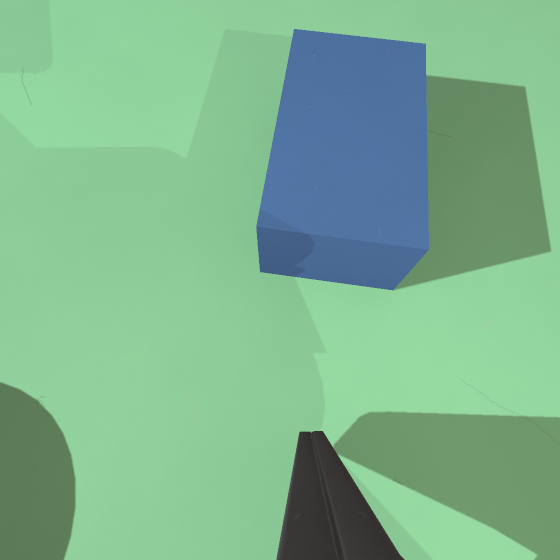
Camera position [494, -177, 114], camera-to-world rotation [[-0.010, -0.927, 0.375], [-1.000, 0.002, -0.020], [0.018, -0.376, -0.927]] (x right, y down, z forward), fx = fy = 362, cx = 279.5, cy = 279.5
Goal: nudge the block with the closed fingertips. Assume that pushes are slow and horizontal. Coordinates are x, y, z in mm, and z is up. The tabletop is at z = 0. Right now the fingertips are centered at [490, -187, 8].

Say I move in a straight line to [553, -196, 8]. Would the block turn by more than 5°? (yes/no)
no

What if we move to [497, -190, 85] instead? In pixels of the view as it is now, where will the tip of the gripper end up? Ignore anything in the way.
[440, 393]
